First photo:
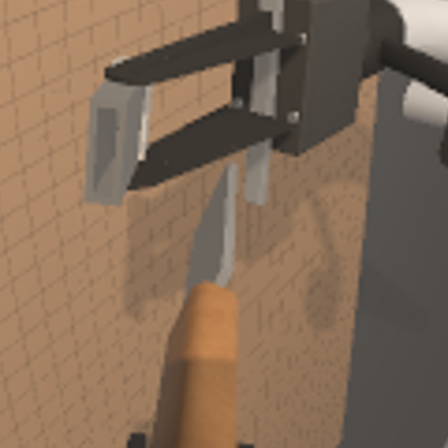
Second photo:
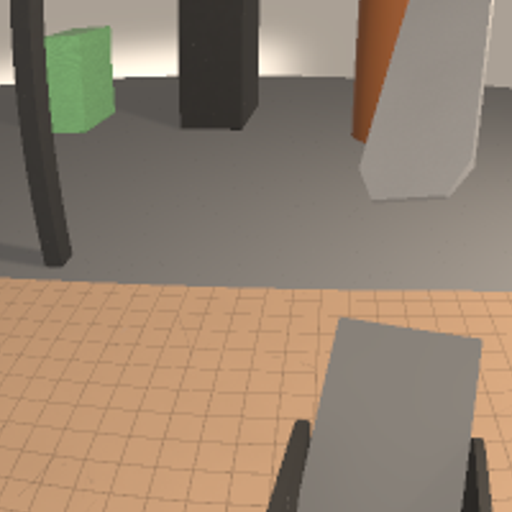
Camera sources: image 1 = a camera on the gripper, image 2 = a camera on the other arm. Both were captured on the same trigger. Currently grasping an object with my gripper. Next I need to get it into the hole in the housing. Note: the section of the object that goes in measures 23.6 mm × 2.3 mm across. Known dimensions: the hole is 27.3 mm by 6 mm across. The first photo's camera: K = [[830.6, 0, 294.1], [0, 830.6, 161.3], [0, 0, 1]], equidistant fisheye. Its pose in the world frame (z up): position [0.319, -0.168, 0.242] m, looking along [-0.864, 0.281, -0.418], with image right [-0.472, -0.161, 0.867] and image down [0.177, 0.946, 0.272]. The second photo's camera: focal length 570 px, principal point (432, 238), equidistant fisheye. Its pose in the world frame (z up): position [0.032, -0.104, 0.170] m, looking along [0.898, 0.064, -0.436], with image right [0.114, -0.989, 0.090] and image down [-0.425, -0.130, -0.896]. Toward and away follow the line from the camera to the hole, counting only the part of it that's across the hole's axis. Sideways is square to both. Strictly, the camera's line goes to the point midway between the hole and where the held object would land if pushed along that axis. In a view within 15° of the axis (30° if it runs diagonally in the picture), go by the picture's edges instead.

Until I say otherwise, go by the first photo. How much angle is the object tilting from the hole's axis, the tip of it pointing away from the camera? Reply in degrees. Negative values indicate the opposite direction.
0
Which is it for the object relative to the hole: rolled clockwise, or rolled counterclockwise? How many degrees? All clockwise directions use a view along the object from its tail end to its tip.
Clockwise, 19°
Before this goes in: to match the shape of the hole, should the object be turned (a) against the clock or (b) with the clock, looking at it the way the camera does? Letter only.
a
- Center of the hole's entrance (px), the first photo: (104, 153)
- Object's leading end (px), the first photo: (215, 191)
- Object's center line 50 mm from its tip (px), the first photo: (208, 266)
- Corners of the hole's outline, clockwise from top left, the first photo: (97, 107), (118, 109), (112, 198), (92, 195)
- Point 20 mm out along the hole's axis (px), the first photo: (93, 174)
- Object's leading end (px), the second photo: (408, 199)
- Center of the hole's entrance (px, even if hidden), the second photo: (410, 337)
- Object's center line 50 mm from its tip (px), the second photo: (442, 39)
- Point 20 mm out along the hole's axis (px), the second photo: (423, 263)
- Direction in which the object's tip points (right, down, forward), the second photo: [-0.14, 0.83, -0.53]
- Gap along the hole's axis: 13.9 mm
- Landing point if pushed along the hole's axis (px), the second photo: (395, 262)
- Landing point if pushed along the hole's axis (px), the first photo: (217, 175)
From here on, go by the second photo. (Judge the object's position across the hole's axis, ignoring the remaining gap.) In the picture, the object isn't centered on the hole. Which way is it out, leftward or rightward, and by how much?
Leftward, 5.7 mm
